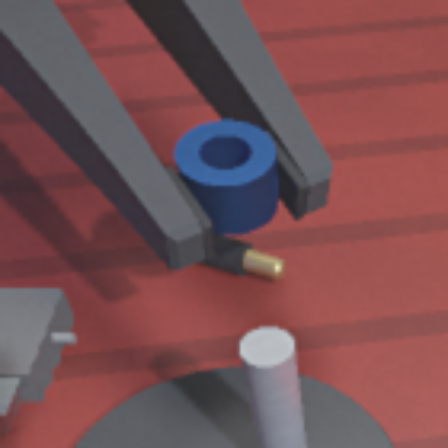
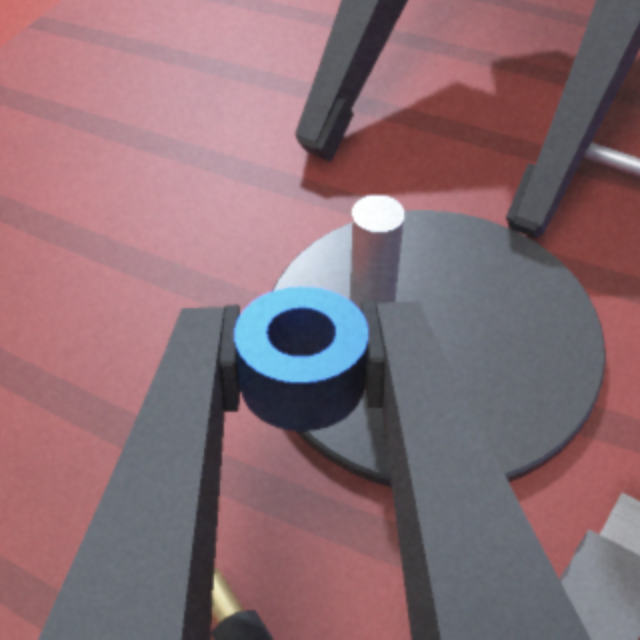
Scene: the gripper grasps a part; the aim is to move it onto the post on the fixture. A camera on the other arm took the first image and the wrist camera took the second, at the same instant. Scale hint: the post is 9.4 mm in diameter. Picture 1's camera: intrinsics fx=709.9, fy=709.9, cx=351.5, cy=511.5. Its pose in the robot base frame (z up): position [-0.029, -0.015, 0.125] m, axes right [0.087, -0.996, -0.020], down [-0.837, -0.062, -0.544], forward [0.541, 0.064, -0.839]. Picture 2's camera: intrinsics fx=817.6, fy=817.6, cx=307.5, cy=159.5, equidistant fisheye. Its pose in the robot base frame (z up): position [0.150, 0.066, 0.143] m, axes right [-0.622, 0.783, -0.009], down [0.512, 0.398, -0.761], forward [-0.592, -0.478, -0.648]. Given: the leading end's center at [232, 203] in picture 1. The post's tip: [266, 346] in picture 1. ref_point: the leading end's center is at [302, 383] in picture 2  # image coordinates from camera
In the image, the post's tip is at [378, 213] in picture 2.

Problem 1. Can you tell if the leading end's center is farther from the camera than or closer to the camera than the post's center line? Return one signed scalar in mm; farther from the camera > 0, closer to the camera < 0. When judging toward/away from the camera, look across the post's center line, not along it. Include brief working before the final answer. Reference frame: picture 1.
Picture 1: leading end at [232, 203], post at [266, 346]
Picture 2: leading end at [302, 383], post at [378, 213]
Let g be the gap along the axis, d the offset away from picture 1's camera, and s the offset to the right in picture 1
s ≈ -1.9 mm
In picture 1 it looks 28.5 mm out along the axis: 0.73 g + 0.69 d + 0.01 s = 28.5
In picture 2 it looks -26.4 mm out along the axis: 0.72 g - 0.67 d + 0.19 s = -26.4
Solving: g = 1.2 mm, d = 40.1 mm
So: +40.1
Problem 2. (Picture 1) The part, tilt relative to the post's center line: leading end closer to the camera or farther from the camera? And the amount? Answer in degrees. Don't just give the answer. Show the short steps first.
Leading end at [232, 203]
10 mm back along its center line: [226, 158]
If it were straight, that would be at [223, 155]
The difference has a component of 3.1 px closer to the camera
At about 2.98 px/mm, that's 3.1 / 2.98 = 1.0 mm
Its upper end leans asin(1.0 / 10) = 6° that way, so its leading end points farther from the camera
So: farther, 6°
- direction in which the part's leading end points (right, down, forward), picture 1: [-0.04, 0.46, 0.89]
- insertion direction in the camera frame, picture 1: [0.02, 0.54, 0.84]
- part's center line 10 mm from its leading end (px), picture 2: [301, 338]
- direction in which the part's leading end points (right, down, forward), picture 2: [0.01, 0.83, 0.56]
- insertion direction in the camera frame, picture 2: [0.01, 0.76, 0.65]
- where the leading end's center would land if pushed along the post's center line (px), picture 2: [302, 387]
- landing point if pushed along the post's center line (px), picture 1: [233, 209]
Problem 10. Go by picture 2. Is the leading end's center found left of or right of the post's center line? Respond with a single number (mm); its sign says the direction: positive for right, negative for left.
-11.5
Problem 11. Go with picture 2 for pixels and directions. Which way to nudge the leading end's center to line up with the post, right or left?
right
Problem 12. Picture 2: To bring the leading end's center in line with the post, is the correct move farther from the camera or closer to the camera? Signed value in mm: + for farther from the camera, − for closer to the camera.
+38.6
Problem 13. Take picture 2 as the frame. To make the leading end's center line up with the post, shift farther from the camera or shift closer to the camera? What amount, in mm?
farther, 38.6 mm
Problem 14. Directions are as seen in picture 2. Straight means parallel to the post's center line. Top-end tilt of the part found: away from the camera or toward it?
The top end is tilted 6° away from the camera.
